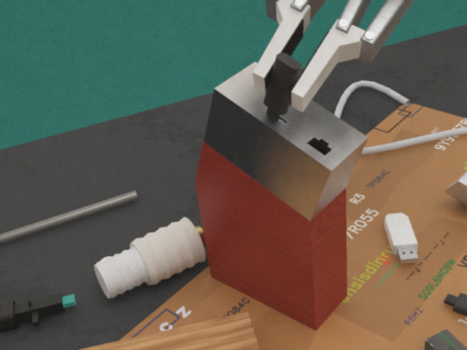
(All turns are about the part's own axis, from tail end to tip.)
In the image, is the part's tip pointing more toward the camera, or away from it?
Away

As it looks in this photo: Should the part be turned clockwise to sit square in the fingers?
No

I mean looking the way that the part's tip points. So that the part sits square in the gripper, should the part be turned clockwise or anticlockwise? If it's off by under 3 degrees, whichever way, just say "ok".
Anticlockwise

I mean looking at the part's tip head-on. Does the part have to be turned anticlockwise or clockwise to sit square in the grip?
Clockwise
